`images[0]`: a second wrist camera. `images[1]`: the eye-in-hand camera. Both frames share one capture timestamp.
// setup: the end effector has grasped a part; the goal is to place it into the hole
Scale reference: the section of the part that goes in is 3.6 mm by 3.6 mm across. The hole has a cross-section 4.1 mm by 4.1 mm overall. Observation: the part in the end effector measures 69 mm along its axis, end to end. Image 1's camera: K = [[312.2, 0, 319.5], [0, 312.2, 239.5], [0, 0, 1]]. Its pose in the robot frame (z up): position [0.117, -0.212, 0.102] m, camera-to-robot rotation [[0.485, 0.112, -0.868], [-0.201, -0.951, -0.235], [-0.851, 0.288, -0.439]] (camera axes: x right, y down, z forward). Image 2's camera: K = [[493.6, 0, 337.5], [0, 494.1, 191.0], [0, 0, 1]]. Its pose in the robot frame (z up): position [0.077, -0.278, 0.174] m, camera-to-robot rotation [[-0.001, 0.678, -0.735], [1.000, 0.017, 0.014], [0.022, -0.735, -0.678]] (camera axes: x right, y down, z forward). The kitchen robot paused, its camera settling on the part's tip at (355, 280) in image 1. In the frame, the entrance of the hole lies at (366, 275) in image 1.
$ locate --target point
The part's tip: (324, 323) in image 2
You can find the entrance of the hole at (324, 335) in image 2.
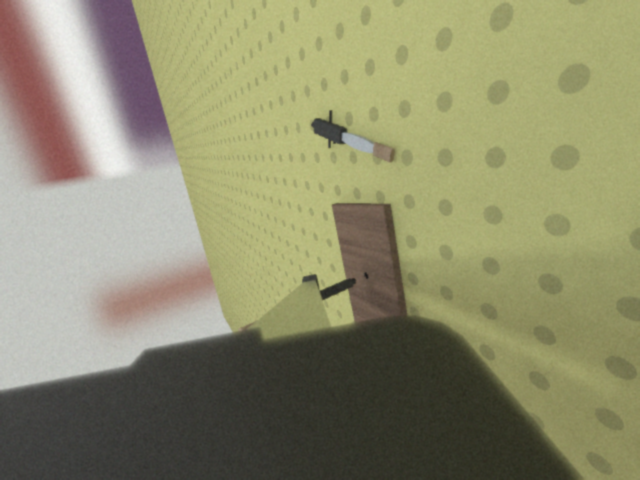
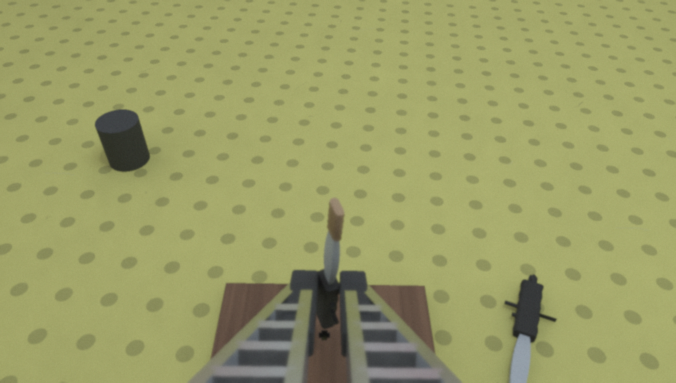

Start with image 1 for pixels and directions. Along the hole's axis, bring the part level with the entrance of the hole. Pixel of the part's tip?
(366, 275)

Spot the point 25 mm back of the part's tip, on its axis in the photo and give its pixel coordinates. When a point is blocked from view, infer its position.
(319, 295)

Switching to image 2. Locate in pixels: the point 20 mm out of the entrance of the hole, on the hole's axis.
(324, 304)

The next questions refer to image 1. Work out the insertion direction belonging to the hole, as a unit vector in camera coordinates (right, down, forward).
[0.85, -0.29, 0.44]

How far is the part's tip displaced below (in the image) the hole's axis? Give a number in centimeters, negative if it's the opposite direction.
0.00

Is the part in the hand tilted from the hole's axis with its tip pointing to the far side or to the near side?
far side

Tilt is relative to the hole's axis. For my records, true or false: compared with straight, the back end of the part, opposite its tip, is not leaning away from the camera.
True

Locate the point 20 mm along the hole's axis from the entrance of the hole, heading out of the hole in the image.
(337, 287)

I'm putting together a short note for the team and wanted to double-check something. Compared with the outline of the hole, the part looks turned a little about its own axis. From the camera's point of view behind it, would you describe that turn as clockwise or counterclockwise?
Counterclockwise

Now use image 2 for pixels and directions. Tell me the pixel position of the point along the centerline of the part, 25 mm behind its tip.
(327, 289)

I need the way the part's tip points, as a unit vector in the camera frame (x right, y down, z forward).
[-0.07, 0.65, 0.76]

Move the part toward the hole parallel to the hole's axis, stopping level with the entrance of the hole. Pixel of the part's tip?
(324, 335)

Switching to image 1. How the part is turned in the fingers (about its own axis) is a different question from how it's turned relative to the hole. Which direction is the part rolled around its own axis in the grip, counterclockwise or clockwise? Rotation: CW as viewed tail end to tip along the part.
counterclockwise

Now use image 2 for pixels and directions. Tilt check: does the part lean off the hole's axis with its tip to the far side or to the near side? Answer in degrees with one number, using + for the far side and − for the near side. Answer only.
+7

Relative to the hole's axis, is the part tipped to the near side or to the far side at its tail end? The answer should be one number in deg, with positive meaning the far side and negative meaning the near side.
-7
